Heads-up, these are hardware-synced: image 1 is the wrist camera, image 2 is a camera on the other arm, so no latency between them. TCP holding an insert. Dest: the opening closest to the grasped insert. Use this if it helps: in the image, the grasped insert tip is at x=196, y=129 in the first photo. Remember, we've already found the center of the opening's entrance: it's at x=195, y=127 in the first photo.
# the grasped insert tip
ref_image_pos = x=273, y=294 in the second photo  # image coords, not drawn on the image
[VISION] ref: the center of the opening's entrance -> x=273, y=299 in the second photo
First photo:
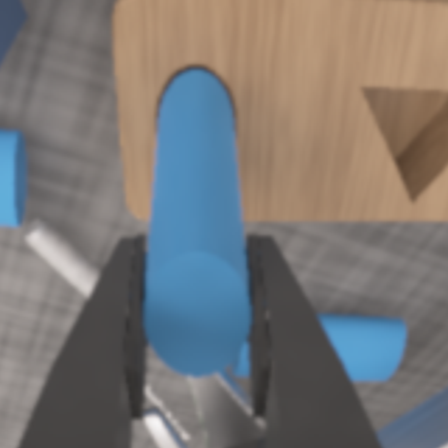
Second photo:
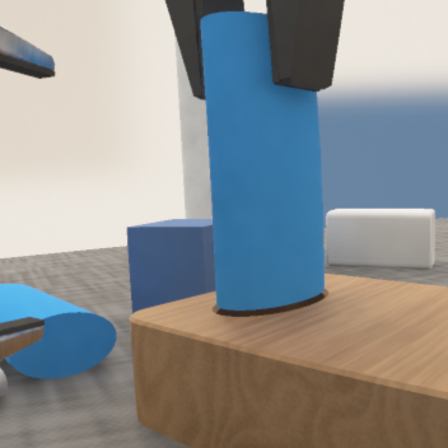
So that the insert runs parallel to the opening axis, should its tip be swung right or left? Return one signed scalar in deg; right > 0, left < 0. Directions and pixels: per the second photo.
0
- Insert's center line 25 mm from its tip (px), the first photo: x=196, y=187
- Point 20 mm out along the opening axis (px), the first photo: x=196, y=171
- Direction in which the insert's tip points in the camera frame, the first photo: [-0.04, -0.68, 0.73]
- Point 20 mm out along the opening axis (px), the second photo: x=271, y=218
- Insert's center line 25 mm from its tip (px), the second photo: x=270, y=192
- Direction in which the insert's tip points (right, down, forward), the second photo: [0.06, 0.99, 0.15]
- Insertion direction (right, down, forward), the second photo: [0.06, 0.99, 0.16]
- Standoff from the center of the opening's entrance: 1.2 mm
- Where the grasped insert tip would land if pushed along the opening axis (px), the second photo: x=273, y=299
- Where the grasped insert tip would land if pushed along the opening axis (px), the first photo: x=195, y=127
